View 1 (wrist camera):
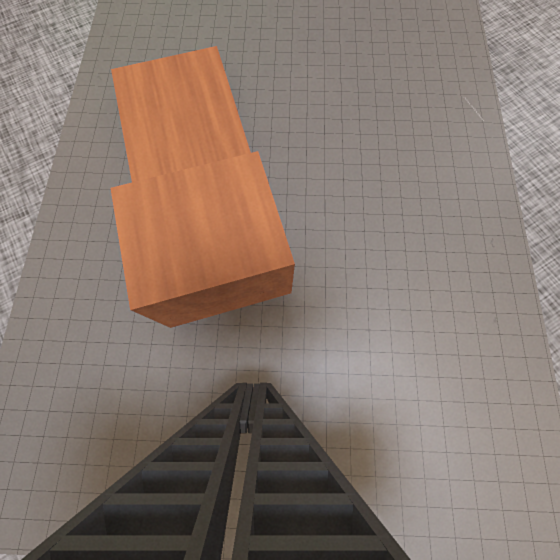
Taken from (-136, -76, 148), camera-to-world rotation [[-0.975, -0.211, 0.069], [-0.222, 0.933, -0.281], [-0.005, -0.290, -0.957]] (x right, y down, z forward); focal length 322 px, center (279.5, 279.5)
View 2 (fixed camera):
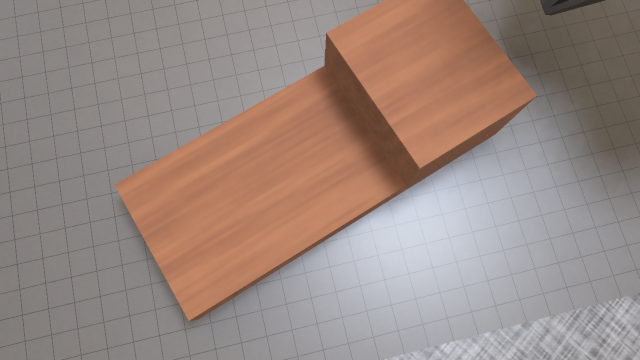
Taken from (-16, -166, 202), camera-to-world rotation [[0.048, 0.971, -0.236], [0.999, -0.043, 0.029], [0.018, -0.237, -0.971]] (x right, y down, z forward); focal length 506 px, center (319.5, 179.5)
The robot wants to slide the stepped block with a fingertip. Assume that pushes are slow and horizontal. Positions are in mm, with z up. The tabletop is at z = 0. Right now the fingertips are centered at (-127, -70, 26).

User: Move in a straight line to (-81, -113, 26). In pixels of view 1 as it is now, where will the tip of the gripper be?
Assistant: (170, 252)

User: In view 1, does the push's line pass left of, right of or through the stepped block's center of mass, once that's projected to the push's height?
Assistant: Left of it

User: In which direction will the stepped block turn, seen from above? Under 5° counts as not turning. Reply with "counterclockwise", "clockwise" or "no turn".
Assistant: clockwise

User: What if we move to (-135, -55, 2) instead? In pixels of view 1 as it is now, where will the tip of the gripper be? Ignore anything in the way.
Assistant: (267, 427)

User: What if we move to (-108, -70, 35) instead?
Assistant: (196, 375)
